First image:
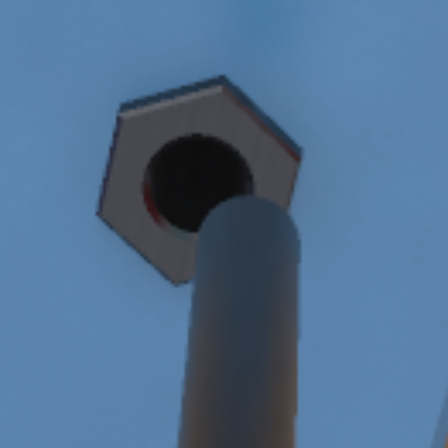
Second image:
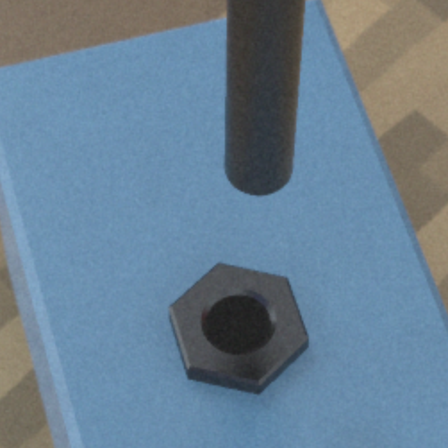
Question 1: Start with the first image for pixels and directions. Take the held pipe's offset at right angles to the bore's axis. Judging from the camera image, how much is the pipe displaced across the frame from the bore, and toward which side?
4 mm toward the right
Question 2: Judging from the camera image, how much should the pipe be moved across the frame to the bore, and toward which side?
4 mm toward the left
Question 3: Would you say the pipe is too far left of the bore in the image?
No
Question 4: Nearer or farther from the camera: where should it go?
farther
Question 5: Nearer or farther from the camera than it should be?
nearer
